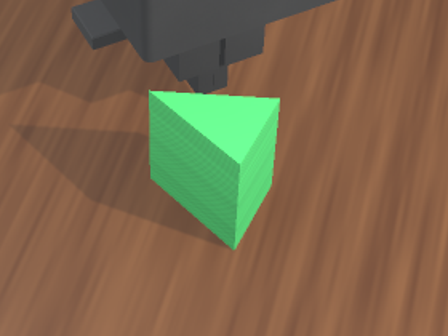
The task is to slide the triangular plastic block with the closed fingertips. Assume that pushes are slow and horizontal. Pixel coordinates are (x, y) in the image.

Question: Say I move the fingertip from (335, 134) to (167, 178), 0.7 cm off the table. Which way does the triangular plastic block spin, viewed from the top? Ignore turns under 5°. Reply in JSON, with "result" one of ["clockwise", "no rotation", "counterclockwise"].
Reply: {"result": "counterclockwise"}
